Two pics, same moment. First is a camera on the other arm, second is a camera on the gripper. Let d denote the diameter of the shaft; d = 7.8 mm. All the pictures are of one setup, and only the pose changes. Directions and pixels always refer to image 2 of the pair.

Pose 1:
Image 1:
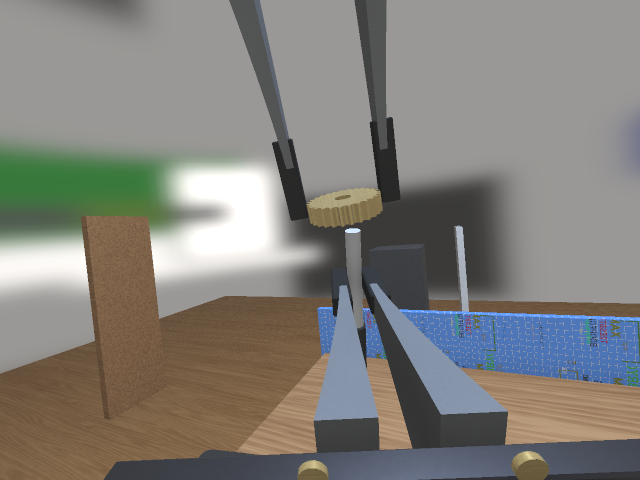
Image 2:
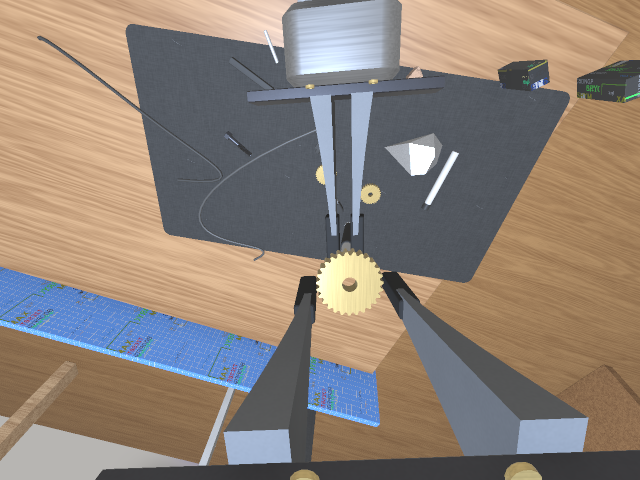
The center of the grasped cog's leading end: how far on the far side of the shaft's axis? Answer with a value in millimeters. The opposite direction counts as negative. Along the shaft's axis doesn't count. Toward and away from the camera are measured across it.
1.9
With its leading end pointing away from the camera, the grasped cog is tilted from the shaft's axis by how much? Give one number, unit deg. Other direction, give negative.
1
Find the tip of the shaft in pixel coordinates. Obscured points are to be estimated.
(343, 270)
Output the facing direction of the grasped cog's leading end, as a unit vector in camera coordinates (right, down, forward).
[0.01, -0.21, 0.98]

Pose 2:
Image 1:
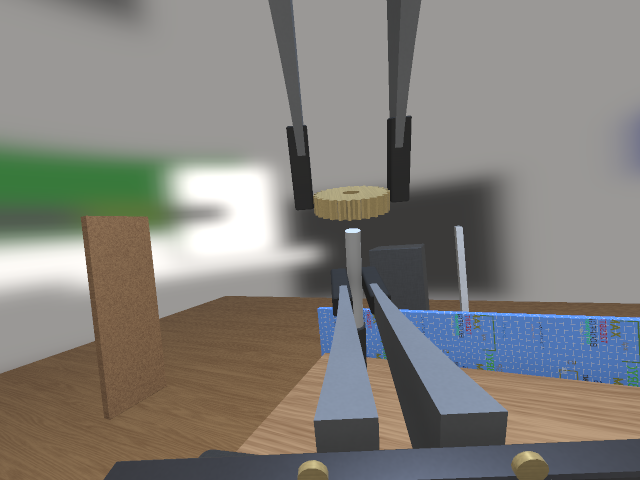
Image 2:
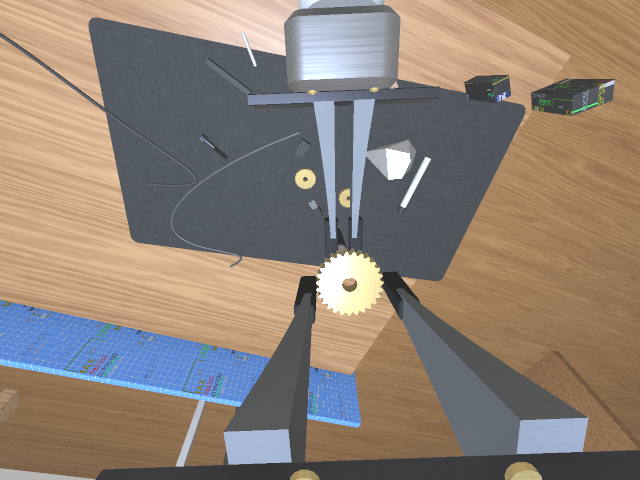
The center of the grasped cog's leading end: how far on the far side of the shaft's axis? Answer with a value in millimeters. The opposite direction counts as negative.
0.0
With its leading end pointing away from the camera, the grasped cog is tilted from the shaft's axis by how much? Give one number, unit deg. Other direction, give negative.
0
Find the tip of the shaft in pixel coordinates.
(346, 272)
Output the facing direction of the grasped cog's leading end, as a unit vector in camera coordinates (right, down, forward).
[0.01, -0.21, 0.98]

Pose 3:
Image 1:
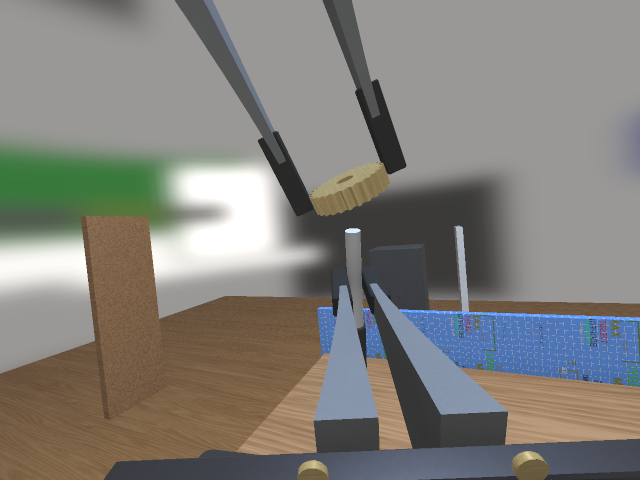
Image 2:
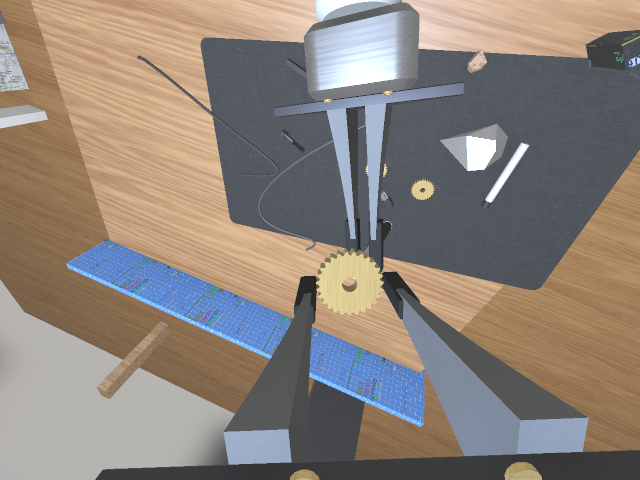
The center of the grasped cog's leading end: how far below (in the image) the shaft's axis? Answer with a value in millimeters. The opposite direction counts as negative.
-3.8
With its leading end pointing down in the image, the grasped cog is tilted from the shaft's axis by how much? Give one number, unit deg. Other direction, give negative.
3
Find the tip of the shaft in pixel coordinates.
(356, 273)
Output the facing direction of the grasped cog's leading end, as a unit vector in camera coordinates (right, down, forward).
[0.01, -0.21, 0.98]
